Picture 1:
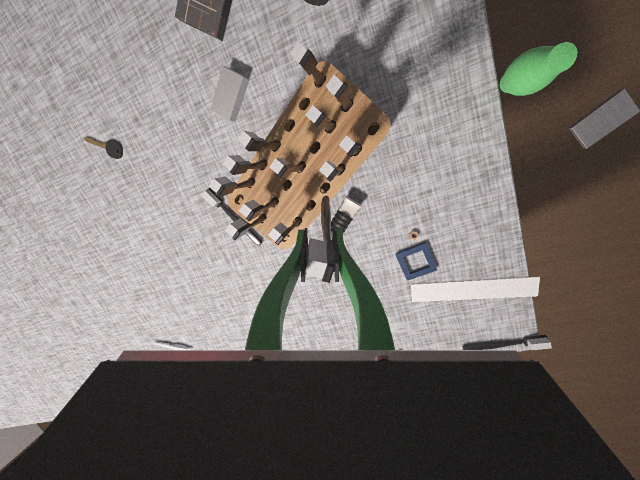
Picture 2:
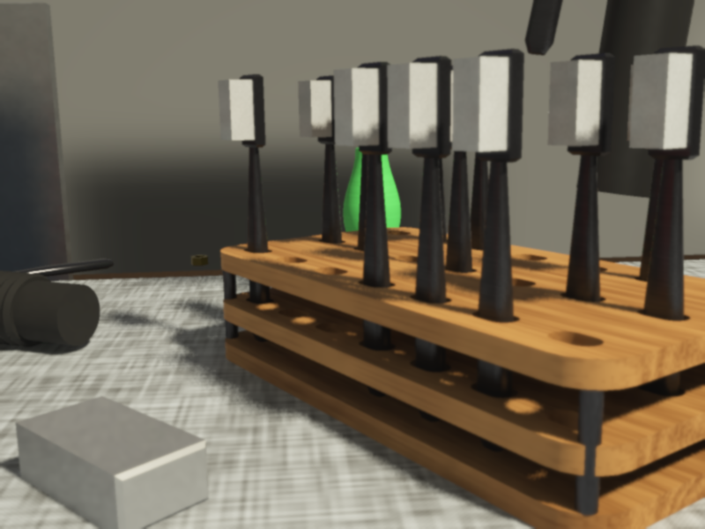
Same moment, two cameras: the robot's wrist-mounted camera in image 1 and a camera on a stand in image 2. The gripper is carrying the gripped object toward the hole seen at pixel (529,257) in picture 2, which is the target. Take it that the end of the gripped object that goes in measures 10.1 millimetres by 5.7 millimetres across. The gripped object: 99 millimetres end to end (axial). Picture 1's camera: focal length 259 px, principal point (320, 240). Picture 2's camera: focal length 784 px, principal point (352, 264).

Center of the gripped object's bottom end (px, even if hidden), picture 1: (325, 199)
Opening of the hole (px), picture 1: (324, 188)
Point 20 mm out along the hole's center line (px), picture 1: (321, 190)
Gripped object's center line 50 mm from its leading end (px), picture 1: (326, 227)
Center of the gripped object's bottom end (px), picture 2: (536, 53)
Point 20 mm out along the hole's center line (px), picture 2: (531, 200)
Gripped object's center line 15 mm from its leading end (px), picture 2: (545, 10)
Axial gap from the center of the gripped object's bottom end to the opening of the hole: 69.5 mm
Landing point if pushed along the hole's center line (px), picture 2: (530, 251)
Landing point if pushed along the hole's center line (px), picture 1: (334, 188)
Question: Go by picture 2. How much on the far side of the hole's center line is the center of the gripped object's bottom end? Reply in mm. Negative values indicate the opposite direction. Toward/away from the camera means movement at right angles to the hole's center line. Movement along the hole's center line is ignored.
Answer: 10.6
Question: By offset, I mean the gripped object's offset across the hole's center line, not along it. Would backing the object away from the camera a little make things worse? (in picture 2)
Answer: Yes
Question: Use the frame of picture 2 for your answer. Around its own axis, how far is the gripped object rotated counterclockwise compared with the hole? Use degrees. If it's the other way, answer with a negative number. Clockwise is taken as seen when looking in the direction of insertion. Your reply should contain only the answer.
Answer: 24
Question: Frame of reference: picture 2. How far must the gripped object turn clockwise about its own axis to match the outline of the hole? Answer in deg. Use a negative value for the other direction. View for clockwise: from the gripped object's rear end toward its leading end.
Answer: 24
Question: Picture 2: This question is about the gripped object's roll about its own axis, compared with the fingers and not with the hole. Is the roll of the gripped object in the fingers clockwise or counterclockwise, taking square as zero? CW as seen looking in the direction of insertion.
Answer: Clockwise
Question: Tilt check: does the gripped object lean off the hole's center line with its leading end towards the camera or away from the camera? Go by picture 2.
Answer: Towards
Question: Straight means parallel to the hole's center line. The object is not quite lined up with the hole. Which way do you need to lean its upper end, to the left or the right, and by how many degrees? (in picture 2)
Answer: To the left, 11°
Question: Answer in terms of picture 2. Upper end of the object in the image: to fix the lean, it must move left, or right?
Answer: left
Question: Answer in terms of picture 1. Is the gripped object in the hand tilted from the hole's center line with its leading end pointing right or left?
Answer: Left
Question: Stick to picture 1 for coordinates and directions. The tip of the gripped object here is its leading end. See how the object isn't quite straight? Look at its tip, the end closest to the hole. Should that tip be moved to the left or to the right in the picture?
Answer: Right
